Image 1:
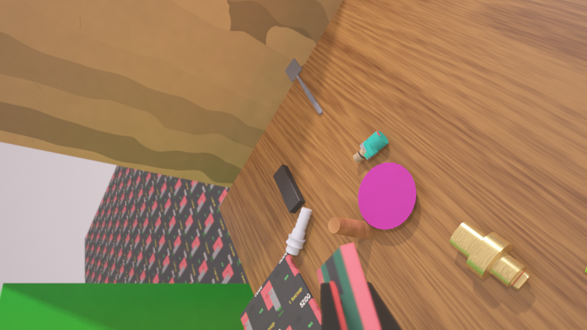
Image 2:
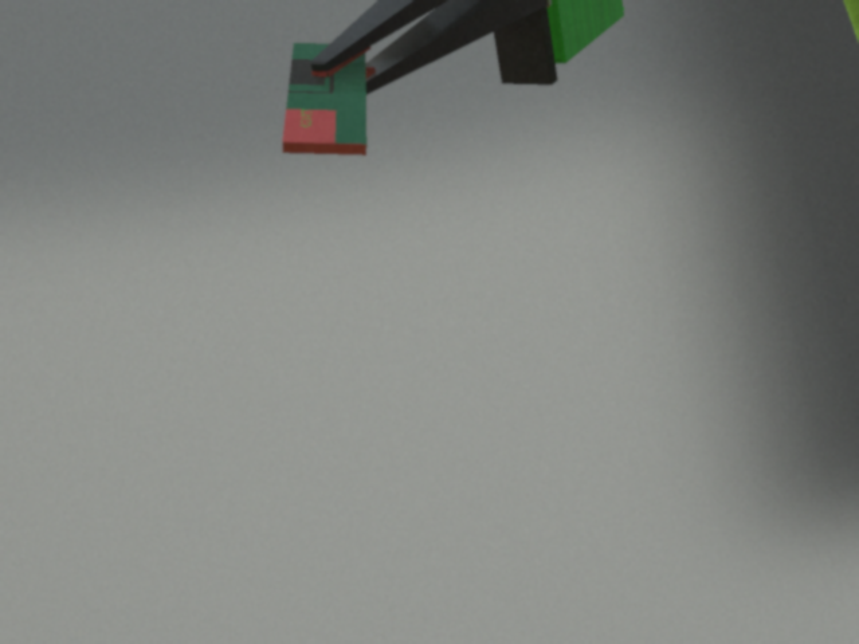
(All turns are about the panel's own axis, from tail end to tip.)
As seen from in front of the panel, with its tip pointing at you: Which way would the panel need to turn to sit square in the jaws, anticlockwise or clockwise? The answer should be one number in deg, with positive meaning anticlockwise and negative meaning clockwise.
13
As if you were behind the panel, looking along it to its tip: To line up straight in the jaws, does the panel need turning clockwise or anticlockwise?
Clockwise
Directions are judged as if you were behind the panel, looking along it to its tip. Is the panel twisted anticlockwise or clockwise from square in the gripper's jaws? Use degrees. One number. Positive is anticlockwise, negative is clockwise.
13
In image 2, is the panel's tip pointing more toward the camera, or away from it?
Toward
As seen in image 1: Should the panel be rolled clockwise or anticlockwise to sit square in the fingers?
Clockwise
